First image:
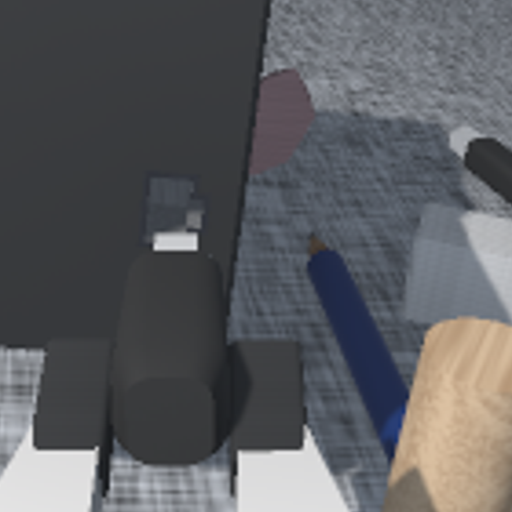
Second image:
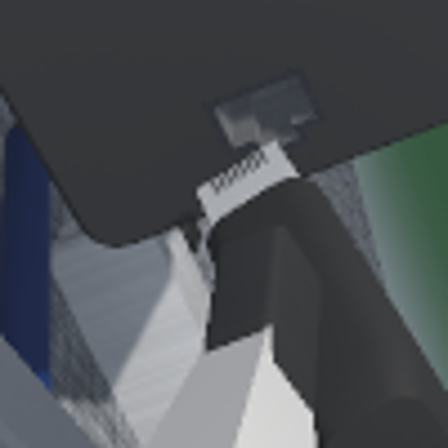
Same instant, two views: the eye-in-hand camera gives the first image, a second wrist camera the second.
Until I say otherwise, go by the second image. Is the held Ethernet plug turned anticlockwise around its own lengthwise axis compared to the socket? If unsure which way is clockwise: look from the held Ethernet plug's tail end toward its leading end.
Yes
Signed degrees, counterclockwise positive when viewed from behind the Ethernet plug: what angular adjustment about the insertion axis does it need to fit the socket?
-7
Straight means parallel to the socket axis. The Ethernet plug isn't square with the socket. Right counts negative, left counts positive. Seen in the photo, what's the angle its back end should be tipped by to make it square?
10°
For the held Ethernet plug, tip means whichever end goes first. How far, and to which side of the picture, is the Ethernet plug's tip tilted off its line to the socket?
10° to the left
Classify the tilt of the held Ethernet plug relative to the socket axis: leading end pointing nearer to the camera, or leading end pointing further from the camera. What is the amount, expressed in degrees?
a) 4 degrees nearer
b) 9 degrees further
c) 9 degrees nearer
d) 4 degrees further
d
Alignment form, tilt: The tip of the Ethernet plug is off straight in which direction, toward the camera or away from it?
The tip is off straight by 4° away from the camera.
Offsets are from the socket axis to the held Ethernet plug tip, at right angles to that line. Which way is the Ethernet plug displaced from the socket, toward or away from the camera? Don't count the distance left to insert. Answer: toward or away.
away
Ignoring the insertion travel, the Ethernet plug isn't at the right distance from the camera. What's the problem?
It's too far from the camera.
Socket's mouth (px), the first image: (168, 211)
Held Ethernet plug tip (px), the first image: (177, 268)
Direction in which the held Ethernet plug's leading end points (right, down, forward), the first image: [-0.02, -0.30, 0.95]
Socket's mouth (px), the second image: (264, 111)
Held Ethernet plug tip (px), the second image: (248, 183)
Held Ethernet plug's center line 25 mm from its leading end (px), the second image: (298, 280)
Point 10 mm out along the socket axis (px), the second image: (269, 149)
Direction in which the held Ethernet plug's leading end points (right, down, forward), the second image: [-0.30, -0.46, 0.84]
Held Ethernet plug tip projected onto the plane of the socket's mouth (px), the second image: (243, 136)
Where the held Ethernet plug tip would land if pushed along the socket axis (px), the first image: (179, 233)
